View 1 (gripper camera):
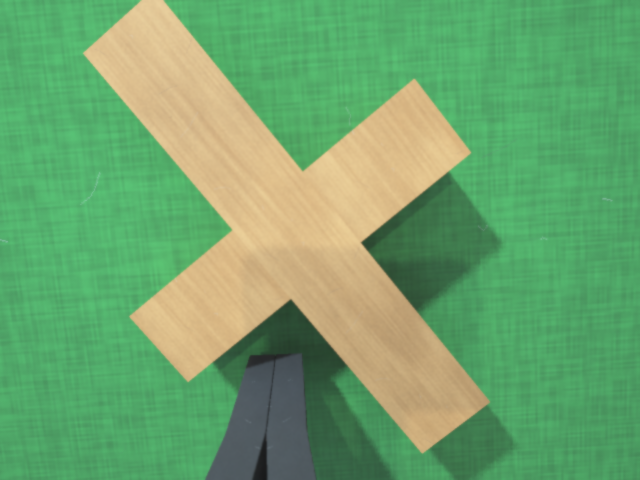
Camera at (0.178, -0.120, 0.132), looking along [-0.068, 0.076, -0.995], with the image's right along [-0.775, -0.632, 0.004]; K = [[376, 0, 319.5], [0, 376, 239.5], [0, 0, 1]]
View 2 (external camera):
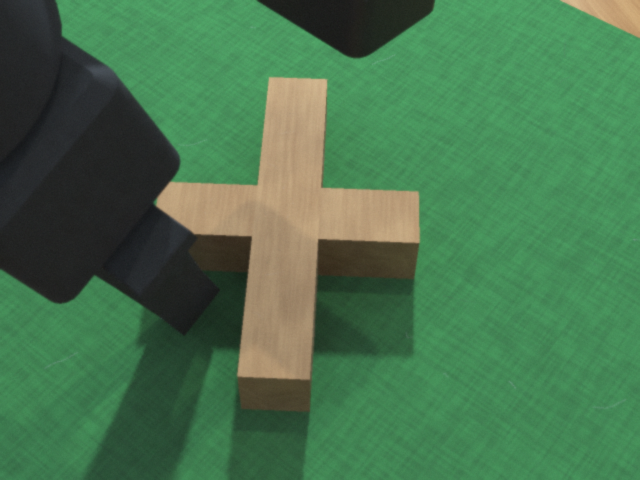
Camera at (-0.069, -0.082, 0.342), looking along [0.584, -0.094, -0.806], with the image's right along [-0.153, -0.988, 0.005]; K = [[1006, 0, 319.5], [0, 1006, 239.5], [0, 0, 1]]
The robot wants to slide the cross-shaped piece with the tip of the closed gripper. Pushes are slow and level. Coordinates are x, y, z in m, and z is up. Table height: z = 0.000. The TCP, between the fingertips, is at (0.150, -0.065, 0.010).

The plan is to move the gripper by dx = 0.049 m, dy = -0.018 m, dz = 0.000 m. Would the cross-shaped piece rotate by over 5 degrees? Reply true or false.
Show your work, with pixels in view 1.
The push goes from (278, 379) to (194, 247).
In view 1, it goes mostly up.
The center of mass is at (299, 232).
The push's line passes left of the center of mass.
Pushing up, left of the center of mass, turns it clockwise.
Answer: true

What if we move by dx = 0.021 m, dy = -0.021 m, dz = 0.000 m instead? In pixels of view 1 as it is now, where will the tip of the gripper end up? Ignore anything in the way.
(267, 294)
